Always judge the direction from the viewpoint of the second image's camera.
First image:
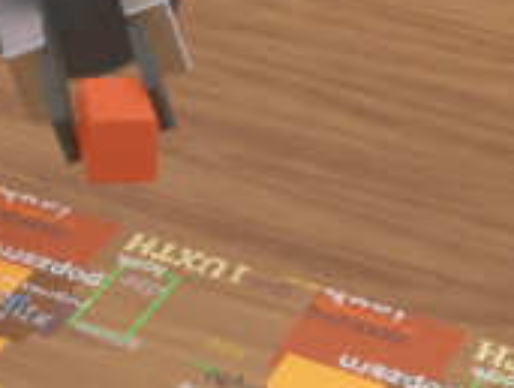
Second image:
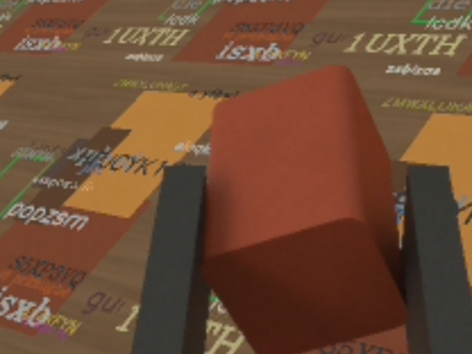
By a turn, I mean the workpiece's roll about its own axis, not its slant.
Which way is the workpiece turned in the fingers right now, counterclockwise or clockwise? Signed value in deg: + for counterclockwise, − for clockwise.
21
